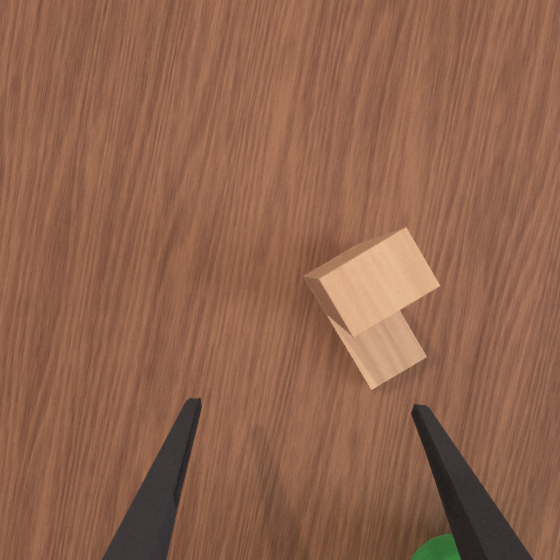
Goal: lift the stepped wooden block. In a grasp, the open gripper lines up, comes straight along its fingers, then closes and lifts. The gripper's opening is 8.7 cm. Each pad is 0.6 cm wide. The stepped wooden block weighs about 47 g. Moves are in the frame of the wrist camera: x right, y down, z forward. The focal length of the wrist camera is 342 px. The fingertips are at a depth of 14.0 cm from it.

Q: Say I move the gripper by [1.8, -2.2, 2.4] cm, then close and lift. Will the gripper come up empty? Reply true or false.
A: true

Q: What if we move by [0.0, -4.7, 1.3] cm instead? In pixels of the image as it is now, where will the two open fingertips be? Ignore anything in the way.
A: [208, 287] and [401, 293]

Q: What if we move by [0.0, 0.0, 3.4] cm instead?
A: [216, 378] and [386, 383]
